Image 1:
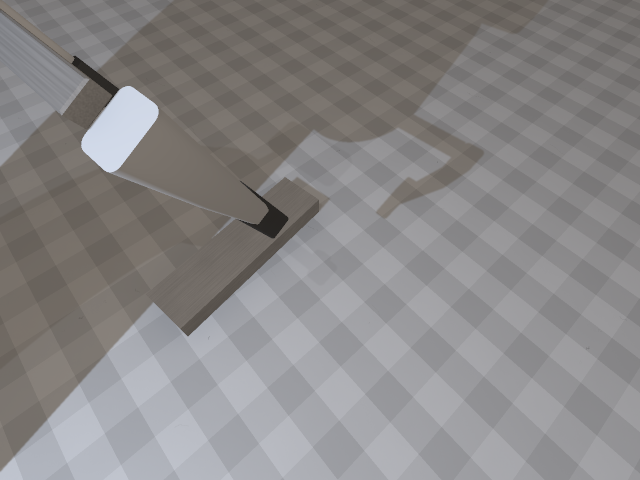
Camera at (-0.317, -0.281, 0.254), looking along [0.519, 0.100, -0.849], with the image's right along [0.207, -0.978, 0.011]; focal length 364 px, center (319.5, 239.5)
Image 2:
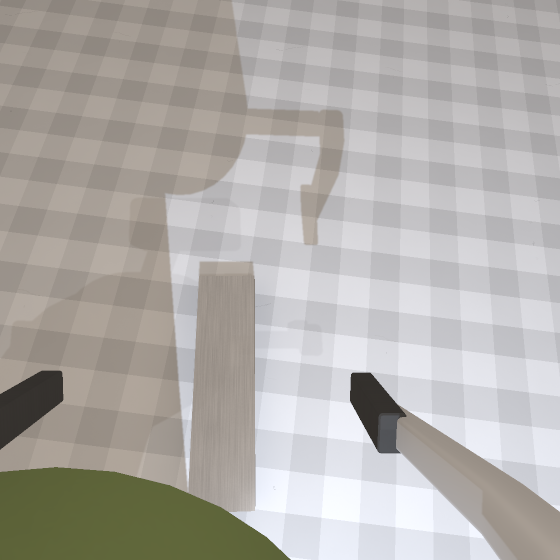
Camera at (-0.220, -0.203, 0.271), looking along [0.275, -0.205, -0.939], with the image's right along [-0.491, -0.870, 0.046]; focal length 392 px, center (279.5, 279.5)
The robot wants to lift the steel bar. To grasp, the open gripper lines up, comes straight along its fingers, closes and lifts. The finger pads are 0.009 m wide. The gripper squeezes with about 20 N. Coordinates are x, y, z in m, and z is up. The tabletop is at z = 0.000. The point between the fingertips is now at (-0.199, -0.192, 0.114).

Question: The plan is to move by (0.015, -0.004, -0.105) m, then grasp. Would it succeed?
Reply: Yes

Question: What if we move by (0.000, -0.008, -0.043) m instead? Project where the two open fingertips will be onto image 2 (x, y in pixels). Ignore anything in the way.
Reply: (121, 385) and (344, 386)

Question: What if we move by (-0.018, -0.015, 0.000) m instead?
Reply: (120, 408) and (408, 409)

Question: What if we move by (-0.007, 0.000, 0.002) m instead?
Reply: (68, 403) and (361, 404)

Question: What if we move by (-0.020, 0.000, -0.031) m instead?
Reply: (112, 434) and (359, 434)

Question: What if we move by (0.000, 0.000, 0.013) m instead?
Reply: (45, 382) and (358, 384)

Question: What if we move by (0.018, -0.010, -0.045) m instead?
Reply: (114, 351) and (329, 353)
